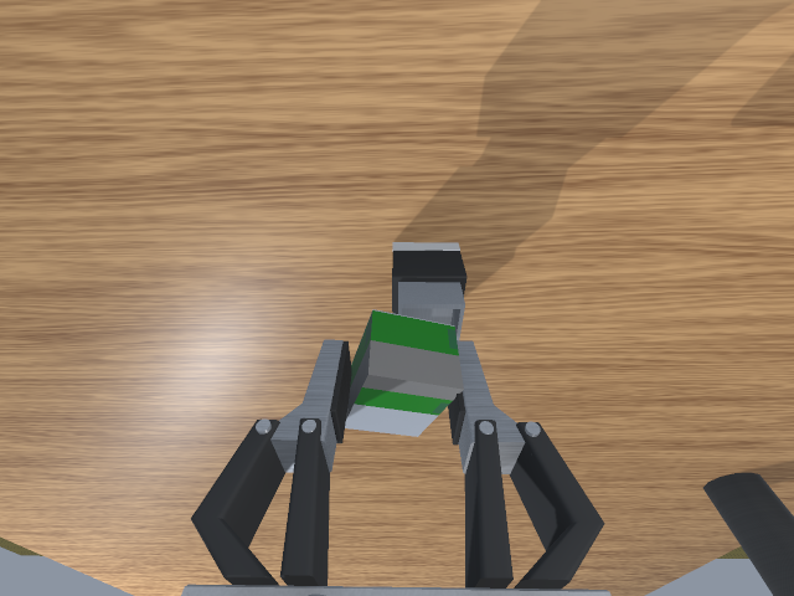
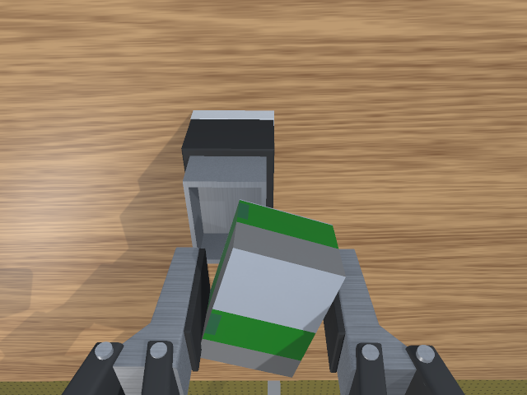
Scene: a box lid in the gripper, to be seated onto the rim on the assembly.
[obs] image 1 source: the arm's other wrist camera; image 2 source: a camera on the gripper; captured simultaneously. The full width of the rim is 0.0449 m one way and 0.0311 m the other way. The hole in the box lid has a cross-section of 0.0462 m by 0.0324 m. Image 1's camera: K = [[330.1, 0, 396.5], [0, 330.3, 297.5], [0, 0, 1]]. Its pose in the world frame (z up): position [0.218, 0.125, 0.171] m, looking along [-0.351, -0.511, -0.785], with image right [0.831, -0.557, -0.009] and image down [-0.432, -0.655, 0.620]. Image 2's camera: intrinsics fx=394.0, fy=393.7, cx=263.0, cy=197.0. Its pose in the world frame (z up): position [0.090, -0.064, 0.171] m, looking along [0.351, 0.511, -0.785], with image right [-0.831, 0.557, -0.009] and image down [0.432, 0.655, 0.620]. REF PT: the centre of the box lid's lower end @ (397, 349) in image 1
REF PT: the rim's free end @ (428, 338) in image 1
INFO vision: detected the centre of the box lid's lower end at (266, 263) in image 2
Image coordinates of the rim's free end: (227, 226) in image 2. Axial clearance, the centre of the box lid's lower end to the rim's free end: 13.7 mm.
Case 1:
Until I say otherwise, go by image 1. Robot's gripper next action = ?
Tilt the box lid's tail end 9° toward the viewer, pivoting on its leading end. Twist it 17° anticlockwise, as seen from its tail end. Shift the box lid 15.4 mm to the right and 7.7 mm away from the viewer. Then slide it straight on.
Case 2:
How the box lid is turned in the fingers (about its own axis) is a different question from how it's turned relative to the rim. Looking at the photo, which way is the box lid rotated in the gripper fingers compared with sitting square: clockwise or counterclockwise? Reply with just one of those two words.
clockwise
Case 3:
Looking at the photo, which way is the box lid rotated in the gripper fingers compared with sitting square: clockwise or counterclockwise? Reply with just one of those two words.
clockwise
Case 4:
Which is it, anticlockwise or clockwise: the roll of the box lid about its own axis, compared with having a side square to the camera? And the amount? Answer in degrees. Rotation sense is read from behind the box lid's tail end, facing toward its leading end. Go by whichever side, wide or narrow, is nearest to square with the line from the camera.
17° clockwise
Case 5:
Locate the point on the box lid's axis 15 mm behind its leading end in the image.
(397, 378)
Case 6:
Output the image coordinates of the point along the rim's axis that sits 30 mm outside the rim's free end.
(433, 388)
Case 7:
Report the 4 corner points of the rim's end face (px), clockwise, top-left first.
(398, 304), (465, 304), (454, 368), (397, 367)
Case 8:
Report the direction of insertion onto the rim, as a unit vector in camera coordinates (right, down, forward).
[0.01, -0.62, 0.78]
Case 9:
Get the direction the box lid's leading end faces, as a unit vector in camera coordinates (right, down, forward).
[0.00, -0.74, 0.67]
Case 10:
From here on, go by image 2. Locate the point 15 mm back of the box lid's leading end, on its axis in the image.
(266, 289)
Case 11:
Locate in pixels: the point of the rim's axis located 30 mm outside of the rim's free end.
(220, 284)
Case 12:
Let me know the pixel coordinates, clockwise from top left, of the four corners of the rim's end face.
(182, 181), (266, 182), (265, 264), (195, 263)
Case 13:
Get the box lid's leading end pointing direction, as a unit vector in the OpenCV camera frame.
[0.01, -0.49, 0.87]
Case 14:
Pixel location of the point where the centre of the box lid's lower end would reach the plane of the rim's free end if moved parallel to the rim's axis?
(266, 238)
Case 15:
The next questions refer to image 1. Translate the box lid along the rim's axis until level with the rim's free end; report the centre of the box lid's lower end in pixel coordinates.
(397, 328)
